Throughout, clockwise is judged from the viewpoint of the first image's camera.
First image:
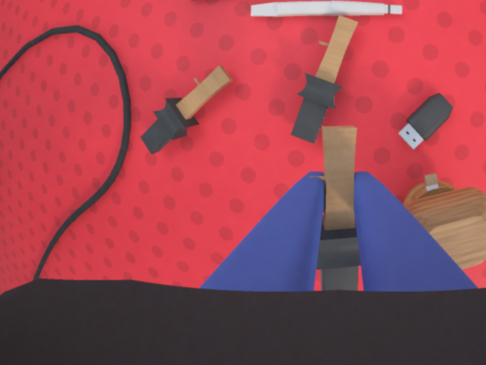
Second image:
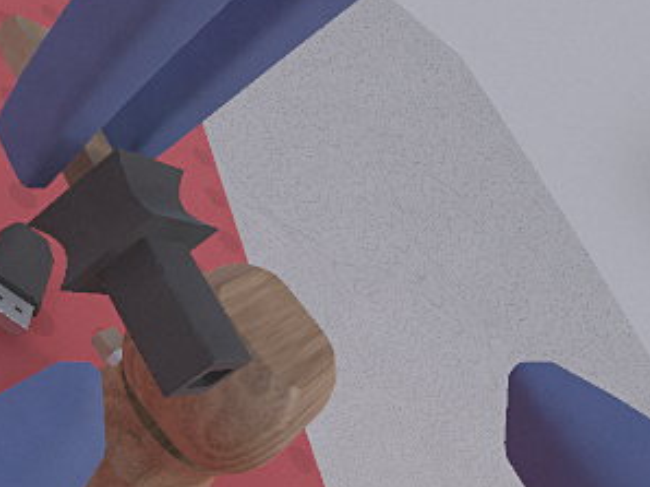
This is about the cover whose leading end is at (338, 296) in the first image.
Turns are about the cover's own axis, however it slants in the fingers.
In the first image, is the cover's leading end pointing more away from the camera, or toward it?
away
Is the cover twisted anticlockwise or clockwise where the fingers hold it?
anticlockwise
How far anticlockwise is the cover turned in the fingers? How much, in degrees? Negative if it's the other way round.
10
